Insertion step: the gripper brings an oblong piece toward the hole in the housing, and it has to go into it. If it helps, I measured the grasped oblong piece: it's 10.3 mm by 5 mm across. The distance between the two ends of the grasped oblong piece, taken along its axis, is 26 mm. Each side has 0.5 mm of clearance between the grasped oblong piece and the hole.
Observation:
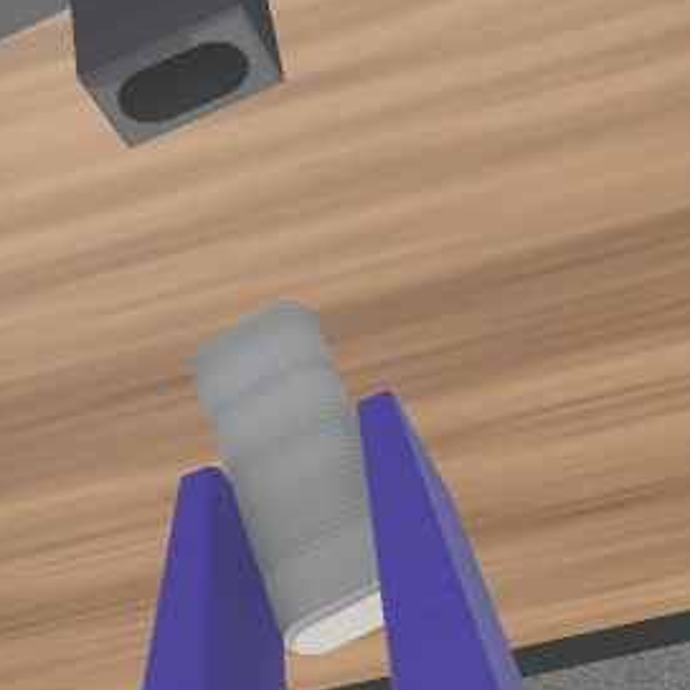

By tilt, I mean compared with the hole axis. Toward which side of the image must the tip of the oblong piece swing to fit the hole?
Right
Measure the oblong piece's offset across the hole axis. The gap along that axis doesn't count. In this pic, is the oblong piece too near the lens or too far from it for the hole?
Too far
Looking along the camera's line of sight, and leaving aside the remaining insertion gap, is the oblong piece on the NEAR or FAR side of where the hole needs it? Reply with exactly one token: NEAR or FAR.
FAR
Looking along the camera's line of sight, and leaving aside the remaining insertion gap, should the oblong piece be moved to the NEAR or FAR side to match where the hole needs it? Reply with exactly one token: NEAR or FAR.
NEAR
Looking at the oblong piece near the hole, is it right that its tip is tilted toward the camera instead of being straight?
No
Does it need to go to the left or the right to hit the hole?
left
